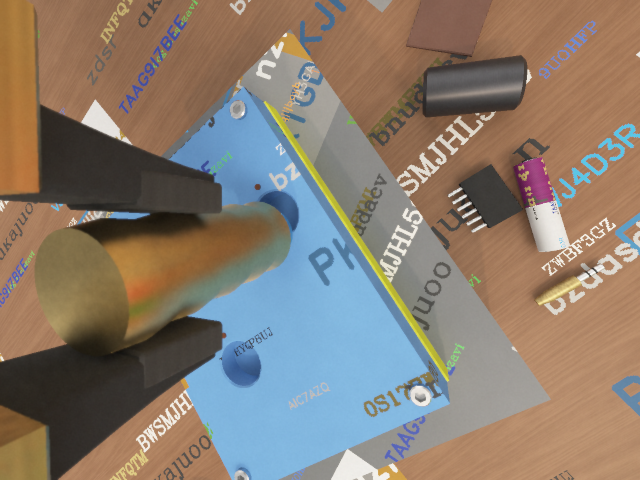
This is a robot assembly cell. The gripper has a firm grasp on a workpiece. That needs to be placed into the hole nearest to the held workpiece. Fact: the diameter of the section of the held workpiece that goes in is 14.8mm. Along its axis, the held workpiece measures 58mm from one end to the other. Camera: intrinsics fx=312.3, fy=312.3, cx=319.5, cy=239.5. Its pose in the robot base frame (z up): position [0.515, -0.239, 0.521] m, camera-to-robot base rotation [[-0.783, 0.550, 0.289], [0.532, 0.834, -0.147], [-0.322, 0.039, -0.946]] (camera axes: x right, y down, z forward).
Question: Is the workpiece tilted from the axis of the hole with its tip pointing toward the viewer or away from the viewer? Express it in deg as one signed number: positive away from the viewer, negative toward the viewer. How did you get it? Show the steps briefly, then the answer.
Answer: If it were straight, the workpiece would be seen about 28° from end-on
It's seen about 29° from end-on
Its tail end leans 29 - 28 = 1° away from the viewer, so its tip points toward the viewer
Final answer: -1
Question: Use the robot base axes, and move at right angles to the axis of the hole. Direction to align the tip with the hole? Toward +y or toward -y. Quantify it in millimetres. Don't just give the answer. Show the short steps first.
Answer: Move toward the bottom of the picture ≈ -5.6 mm, along [0.58, 0.81, 0.00]
Move away from the viewer ≈ -0.2 mm, along [0.81, -0.58, 0.00]
y: -5.6 × 0.81 + -0.2 × -0.58 = -4.4 mm
Final answer: -y, 4.4 mm
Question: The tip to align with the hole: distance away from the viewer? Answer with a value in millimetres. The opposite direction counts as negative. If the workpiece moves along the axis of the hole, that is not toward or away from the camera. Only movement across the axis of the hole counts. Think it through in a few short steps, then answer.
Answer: Tip at [271, 232], hole at [275, 215]
Gap along the axis ≈ 1.8 mm
Pushed straight in, it lands at [274, 232]
Its miss has a component of 0.7 px away from the viewer
Scale that way ≈ 2.83 px/mm
Offset = 0.7 / 2.83 = 0.2 mm
Final answer: -0.2
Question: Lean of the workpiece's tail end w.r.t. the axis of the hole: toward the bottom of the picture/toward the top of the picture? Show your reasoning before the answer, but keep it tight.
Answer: Tip at [271, 232]
50 mm back along its center line: [128, 278]
If it were straight, that would be at [127, 238]
The difference has a component of 40.7 px toward the bottom of the picture
At about 6.11 px/mm, that's 40.7 / 6.11 = 6.7 mm
Its tail end leans asin(6.7 / 50) = 8° that way, so its tip points toward the top of the picture
Final answer: down
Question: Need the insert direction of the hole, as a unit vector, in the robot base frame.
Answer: [0.00, 0.00, -1.00]
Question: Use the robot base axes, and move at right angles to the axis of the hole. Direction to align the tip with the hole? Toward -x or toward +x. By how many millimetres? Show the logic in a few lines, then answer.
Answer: Move toward the bottom of the picture ≈ -5.6 mm, along [0.58, 0.81, 0.00]
Move away from the viewer ≈ -0.2 mm, along [0.81, -0.58, 0.00]
x: -5.6 × 0.58 + -0.2 × 0.81 = -3.4 mm
Final answer: -x, 3.4 mm
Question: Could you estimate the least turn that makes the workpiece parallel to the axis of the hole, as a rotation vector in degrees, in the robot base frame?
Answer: [6, -5, 0]
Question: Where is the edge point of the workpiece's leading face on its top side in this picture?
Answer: [270, 210]
